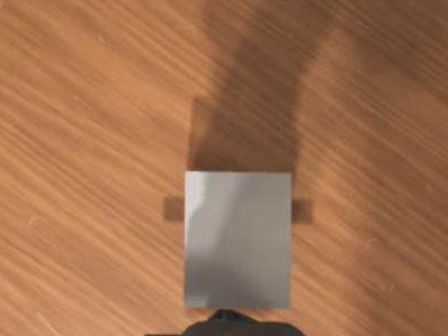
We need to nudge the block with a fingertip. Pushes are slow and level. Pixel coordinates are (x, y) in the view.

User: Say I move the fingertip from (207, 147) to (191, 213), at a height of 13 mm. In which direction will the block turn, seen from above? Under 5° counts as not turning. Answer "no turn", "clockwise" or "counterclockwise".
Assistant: counterclockwise
